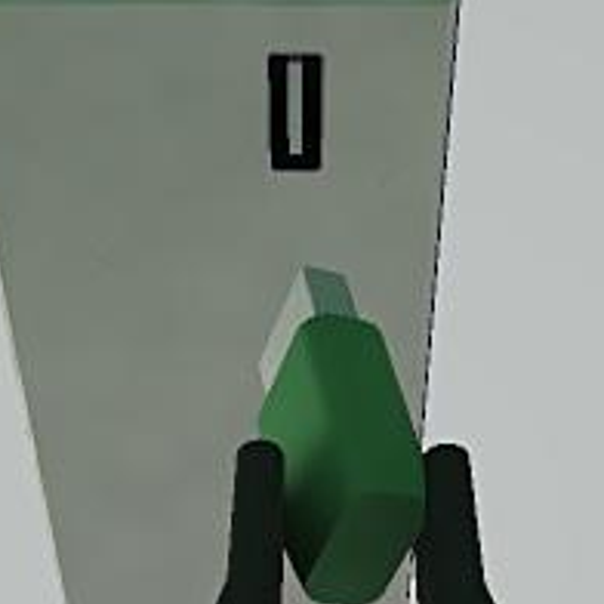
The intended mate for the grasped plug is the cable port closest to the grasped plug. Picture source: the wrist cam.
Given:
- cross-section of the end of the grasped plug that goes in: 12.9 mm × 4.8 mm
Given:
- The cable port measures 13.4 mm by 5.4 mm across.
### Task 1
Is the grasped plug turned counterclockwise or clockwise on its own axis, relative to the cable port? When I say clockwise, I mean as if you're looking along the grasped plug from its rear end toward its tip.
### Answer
Clockwise
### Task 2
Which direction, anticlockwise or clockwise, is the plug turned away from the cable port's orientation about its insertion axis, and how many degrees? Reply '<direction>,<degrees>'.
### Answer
clockwise,21
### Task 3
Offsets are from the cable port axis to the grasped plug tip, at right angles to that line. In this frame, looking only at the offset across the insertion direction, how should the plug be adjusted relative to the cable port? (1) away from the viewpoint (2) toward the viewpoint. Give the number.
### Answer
2
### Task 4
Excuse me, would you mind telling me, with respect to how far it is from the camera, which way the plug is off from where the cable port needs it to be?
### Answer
Too far from the camera
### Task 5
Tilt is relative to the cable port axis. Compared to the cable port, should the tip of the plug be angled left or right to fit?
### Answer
Right.
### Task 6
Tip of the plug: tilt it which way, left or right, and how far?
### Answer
10° to the right
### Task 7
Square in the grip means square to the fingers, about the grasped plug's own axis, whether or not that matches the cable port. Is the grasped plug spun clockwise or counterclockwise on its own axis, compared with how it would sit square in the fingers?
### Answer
Clockwise
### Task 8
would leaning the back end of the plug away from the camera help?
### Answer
yes
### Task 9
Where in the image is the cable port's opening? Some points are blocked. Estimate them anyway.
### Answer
(295, 113)
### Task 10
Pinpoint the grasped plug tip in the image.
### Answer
(300, 320)
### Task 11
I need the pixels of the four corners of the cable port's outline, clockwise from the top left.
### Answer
(268, 53), (322, 53), (320, 170), (270, 170)
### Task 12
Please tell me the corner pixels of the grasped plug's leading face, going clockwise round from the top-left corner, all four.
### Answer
(301, 263), (346, 273), (300, 373), (257, 364)
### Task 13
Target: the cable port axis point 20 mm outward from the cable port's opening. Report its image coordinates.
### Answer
(294, 228)
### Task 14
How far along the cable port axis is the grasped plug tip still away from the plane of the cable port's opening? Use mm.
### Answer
18 mm
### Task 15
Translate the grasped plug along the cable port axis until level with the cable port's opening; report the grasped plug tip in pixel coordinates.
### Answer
(301, 214)
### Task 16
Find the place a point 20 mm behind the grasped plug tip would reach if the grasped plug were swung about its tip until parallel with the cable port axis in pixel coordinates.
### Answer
(300, 458)
